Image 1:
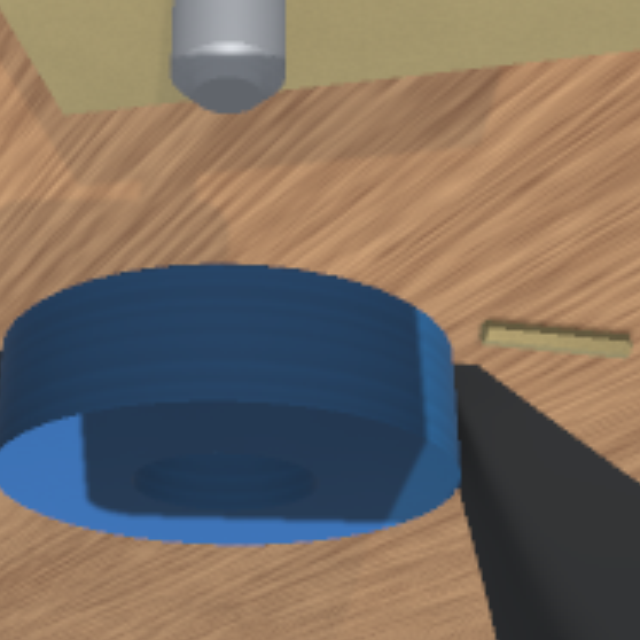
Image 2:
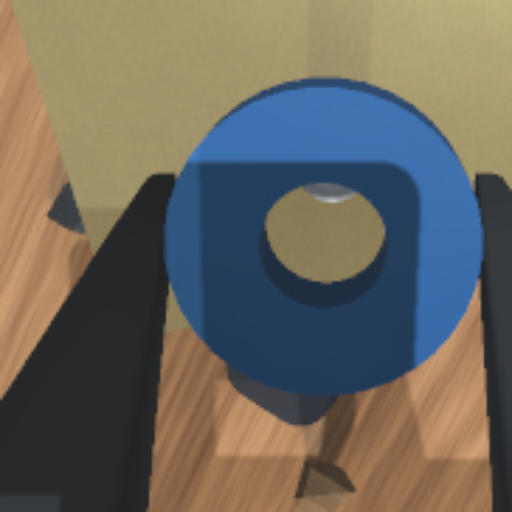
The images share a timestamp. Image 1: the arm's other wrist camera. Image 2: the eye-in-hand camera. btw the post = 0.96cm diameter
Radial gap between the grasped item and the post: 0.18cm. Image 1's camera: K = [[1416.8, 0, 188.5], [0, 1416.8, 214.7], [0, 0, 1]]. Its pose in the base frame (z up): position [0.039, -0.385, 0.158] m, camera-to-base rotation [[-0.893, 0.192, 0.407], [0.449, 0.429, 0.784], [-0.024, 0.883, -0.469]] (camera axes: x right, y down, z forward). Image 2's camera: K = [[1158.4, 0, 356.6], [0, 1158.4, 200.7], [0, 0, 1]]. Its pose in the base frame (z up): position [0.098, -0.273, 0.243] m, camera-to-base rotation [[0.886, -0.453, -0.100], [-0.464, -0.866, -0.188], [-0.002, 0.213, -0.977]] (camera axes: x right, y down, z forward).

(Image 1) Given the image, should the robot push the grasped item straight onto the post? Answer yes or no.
No. Move the grasped item 1.7 mm farther from the camera. Then push it straight on.
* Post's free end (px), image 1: (227, 96)
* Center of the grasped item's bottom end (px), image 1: (226, 359)
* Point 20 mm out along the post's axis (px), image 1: (224, 317)
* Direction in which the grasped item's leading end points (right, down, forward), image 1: [0.02, -0.88, 0.47]
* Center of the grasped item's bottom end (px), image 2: (325, 224)
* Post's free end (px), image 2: (331, 169)
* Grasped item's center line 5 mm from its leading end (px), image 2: (324, 235)
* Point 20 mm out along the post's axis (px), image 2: (327, 202)
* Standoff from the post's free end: 24.1 mm
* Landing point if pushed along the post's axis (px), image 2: (331, 182)
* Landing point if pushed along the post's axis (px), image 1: (229, 85)
